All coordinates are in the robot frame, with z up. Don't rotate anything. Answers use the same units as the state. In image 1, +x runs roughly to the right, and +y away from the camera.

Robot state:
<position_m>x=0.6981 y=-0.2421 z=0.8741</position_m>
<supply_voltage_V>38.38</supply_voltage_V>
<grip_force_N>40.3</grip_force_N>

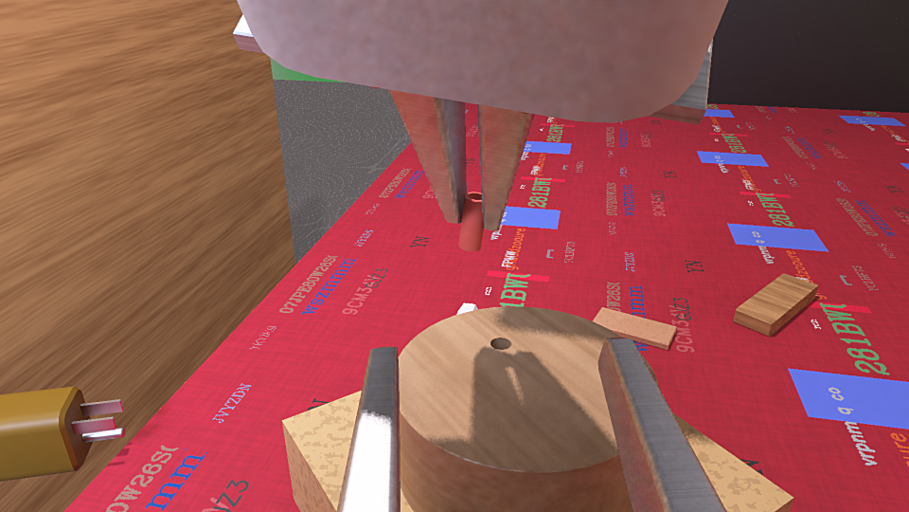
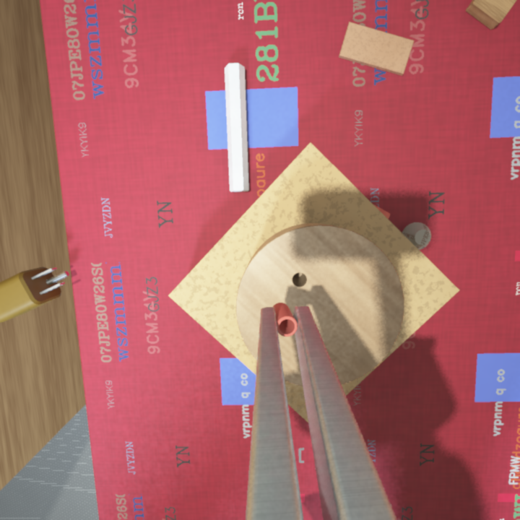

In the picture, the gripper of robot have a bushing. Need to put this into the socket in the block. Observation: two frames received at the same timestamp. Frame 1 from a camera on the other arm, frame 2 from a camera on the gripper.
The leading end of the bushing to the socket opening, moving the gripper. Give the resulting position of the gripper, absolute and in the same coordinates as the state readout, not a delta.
x=0.7105 y=-0.2396 z=0.8312
